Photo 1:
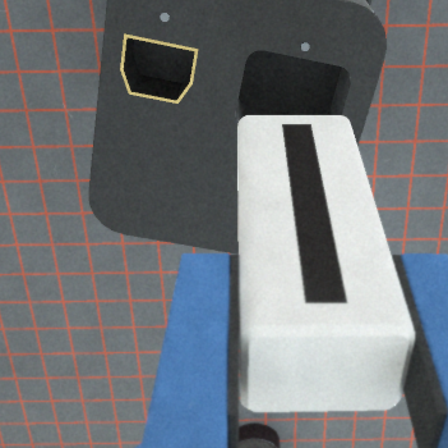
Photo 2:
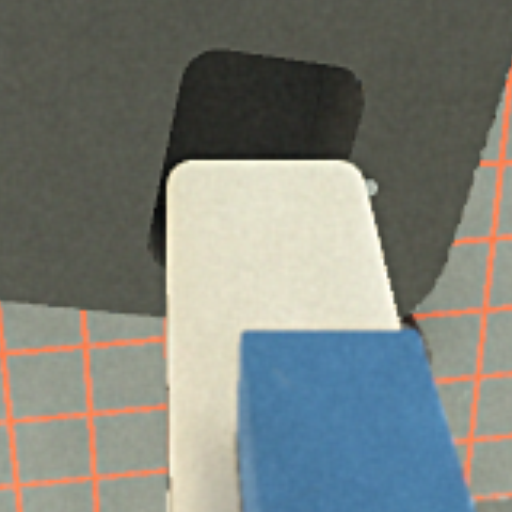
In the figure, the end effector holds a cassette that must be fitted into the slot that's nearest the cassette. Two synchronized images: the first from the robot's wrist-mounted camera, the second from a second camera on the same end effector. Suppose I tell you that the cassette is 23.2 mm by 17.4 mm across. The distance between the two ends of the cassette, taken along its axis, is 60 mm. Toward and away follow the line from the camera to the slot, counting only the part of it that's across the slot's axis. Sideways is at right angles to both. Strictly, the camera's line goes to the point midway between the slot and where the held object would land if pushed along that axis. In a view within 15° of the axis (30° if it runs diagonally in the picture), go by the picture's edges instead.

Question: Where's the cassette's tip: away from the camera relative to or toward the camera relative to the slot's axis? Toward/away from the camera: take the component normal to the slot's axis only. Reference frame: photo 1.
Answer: away

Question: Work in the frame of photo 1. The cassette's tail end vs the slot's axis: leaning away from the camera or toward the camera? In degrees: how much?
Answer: 7 deg away

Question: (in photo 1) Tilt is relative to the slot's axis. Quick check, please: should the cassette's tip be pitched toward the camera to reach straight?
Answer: No

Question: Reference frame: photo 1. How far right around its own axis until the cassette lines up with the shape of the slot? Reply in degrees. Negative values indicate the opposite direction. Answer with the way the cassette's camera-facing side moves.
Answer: 11

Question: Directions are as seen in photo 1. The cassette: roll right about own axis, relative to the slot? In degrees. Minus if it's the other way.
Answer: -11

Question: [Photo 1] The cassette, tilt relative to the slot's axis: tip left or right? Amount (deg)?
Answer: 1 deg left

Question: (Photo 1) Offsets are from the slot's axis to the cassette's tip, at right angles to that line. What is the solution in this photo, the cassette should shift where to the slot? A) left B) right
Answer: B

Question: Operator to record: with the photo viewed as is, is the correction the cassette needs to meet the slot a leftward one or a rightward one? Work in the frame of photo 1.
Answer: Rightward
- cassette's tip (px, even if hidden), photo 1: (292, 149)
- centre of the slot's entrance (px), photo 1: (292, 98)
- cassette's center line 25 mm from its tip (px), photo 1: (302, 220)
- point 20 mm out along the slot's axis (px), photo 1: (297, 129)
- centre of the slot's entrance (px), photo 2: (254, 172)
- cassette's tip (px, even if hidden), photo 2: (260, 268)
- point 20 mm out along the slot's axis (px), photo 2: (292, 263)
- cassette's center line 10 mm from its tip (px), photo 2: (267, 327)
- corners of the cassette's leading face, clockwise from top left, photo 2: (178, 164), (352, 165), (334, 363), (176, 363)
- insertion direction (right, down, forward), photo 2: [-0.14, -0.56, 0.81]
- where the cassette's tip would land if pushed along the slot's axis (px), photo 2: (221, 165)
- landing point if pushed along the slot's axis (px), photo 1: (287, 112)

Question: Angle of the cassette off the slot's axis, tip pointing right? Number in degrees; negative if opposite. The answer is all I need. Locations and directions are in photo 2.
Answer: 7

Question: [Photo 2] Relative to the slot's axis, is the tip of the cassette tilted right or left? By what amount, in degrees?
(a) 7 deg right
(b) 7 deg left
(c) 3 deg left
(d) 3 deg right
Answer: a
